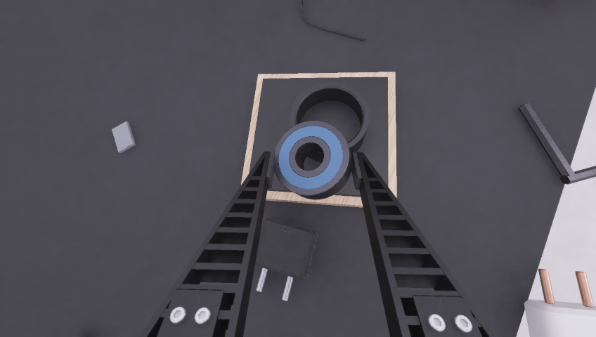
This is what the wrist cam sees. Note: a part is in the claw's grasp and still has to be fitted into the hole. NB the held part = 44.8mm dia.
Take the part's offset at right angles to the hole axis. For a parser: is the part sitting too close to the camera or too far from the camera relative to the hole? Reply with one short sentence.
It is too close to the camera.
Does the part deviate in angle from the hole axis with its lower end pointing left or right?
right
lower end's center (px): x=316, y=164
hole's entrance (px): x=328, y=116
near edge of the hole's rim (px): x=333, y=146
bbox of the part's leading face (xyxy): [283, 132, 352, 199]
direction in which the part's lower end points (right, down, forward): [0.30, 0.25, 0.92]
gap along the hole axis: 3.5 mm
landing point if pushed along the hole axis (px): x=316, y=166
